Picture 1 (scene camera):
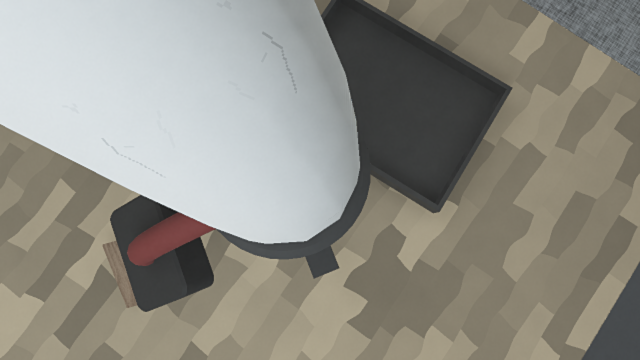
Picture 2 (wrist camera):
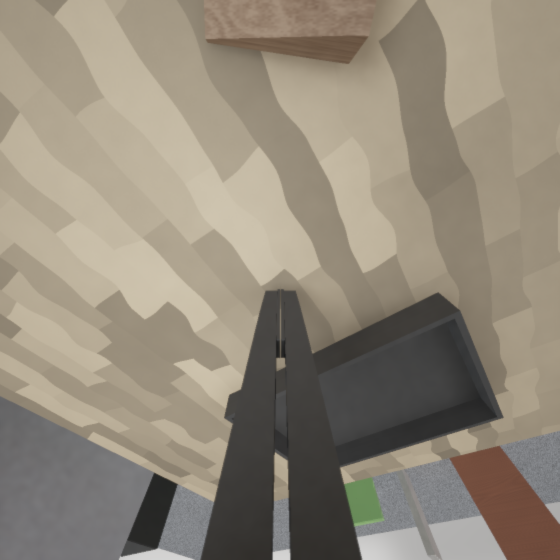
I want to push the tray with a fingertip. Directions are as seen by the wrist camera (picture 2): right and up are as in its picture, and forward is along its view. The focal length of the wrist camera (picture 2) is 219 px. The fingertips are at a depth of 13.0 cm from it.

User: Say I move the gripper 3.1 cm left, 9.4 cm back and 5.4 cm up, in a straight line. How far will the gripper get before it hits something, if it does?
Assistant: All the way
